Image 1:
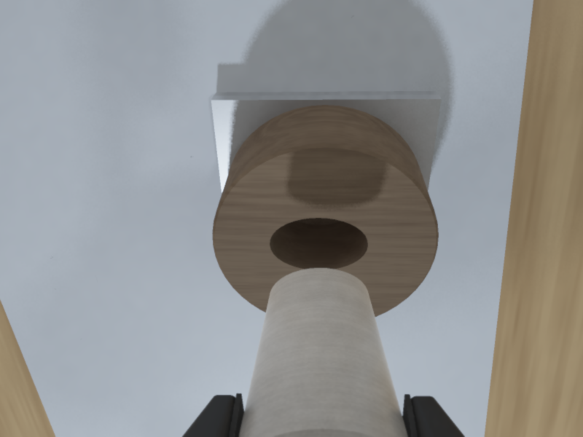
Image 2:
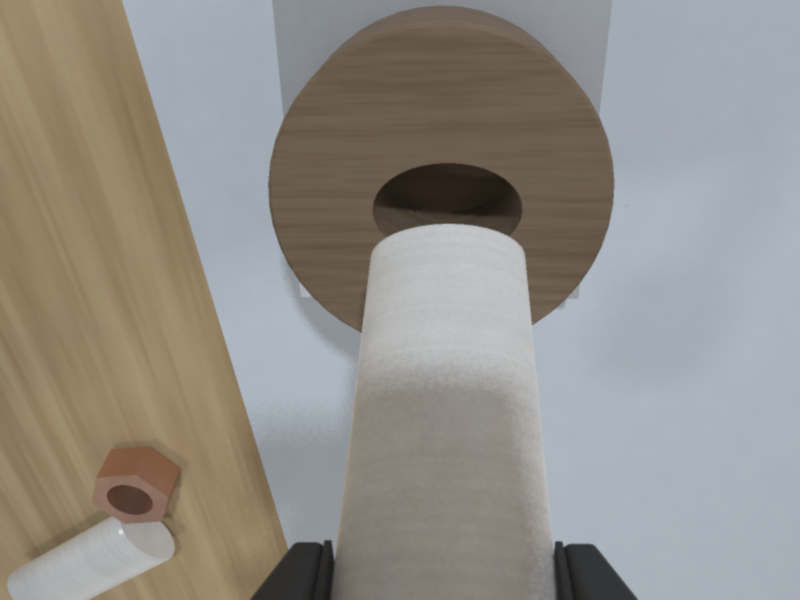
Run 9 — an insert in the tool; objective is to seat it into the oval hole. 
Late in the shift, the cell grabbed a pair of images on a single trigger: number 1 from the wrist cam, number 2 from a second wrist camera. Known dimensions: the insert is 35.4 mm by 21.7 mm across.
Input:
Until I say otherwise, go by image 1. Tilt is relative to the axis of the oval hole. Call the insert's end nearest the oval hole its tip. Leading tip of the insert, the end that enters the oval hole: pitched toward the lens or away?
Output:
Away
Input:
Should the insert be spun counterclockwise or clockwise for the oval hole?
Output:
Clockwise
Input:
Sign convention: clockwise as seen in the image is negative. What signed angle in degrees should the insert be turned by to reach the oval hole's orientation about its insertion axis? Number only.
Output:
-2
